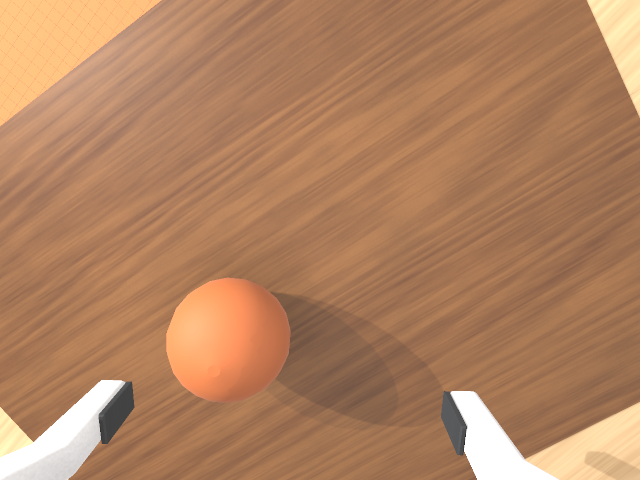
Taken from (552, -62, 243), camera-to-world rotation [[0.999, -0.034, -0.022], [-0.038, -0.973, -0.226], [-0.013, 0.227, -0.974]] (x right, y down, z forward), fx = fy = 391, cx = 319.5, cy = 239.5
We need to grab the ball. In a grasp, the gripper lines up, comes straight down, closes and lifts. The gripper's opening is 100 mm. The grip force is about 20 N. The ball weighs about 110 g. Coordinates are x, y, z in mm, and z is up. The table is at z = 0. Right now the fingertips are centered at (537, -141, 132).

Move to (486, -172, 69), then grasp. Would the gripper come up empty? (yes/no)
yes
